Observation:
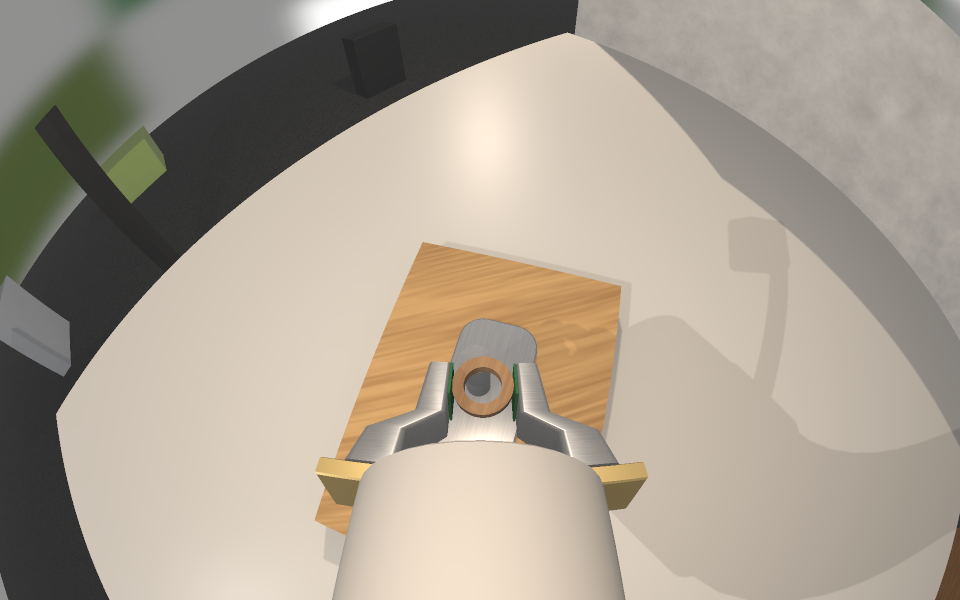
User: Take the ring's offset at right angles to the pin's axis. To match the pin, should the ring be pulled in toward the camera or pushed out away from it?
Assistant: Pushed out

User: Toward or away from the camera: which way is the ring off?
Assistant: Toward the camera

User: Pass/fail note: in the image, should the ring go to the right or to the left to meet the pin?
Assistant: To the left

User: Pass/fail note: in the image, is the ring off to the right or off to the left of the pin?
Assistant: Off to the right

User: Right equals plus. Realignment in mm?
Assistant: -2 mm
